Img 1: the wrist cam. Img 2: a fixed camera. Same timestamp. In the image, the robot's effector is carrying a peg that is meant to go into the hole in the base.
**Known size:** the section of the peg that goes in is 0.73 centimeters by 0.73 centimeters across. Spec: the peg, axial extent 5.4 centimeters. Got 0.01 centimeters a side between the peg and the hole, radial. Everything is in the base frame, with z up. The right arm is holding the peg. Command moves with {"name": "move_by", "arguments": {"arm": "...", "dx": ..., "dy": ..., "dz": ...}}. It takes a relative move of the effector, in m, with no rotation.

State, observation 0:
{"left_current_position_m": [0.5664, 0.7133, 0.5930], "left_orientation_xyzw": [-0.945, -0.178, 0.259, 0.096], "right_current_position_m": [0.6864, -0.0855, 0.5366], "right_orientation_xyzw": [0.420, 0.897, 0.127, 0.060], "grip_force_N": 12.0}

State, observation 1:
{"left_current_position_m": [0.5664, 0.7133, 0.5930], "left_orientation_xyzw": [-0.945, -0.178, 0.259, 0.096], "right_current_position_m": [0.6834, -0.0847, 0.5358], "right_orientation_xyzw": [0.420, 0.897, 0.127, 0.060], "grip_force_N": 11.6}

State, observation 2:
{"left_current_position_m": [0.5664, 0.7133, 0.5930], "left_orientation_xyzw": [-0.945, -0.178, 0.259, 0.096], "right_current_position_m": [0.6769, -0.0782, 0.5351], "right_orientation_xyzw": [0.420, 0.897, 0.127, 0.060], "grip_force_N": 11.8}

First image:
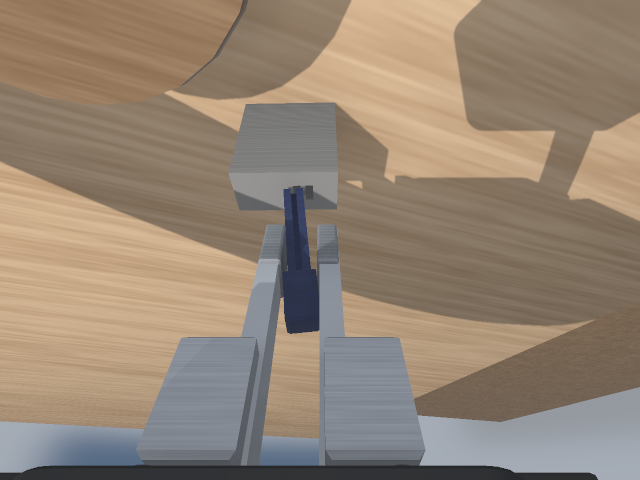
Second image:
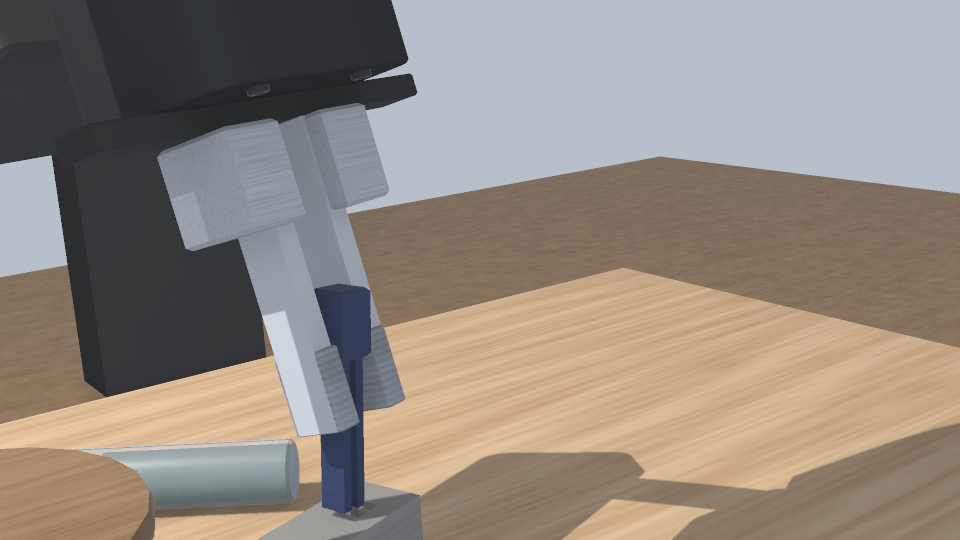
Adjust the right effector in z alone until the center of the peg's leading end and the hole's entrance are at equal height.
{"name": "move_by", "arguments": {"arm": "right", "dx": 0.0000, "dy": 0.0000, "dz": -0.0019}}
